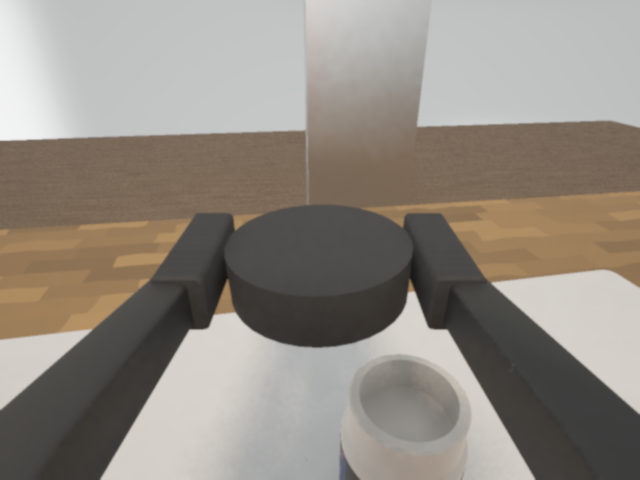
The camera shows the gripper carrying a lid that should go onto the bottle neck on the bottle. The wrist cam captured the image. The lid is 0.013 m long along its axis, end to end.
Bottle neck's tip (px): (408, 396)
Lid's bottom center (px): (319, 286)
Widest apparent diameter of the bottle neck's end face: 122 px
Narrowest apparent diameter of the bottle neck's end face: 92 px
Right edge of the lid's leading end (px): (407, 293)
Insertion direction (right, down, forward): [0.00, 0.88, 0.47]
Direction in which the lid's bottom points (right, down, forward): [0.02, 0.88, 0.47]
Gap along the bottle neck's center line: 42.5 mm
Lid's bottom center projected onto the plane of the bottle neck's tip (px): (319, 402)
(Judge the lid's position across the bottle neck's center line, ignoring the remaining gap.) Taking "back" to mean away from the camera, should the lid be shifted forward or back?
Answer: back
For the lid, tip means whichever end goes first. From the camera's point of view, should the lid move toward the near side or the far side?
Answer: Toward the far side.
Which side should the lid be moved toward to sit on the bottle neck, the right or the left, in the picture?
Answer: right
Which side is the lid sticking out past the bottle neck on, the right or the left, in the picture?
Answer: left
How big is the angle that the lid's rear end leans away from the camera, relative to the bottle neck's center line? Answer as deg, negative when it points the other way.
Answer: 0
